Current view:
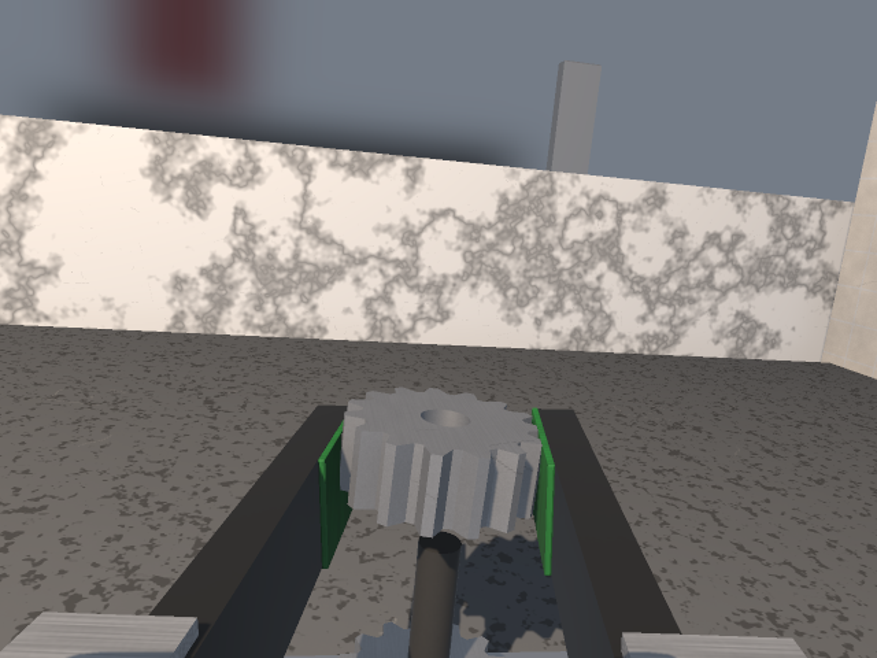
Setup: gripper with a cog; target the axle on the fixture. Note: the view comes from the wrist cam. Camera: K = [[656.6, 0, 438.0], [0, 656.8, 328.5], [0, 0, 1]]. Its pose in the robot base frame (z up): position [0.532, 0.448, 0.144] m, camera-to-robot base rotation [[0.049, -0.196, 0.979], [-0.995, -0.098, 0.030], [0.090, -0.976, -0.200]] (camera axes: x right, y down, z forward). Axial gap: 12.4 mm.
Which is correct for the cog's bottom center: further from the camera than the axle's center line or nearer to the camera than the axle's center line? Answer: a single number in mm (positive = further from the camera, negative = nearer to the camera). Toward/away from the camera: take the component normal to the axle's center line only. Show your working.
Bottom at [436, 488], axle at [440, 542]
Gap along the axis ≈ 12.4 mm
Pushed straight on, it lands at [431, 536]
Its miss has a component of 4.5 px further from the camera
Scale that way ≈ 2.16 px/mm
Offset = 4.5 / 2.16 = 2.1 mm
=> 2.1
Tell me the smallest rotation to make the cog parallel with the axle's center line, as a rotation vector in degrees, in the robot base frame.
[-2, -1, 0]
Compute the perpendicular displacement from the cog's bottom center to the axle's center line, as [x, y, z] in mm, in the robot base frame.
[-2.1, -2.1, 0.0]
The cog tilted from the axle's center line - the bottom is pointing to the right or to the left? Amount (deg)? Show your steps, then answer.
Bottom at [436, 488]
10 mm back along its center line: [441, 448]
If it were straight, that would be at [440, 448]
The difference has a component of 1.4 px to the right
At about 4.31 px/mm, that's 1.4 / 4.31 = 0.3 mm
Its top leans asin(0.3 / 10) = 2° that way, so its bottom points to the left
=> 2 degrees left
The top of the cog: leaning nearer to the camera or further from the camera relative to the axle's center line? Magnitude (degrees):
1 degree further
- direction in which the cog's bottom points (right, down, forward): [-0.12, 0.97, 0.19]
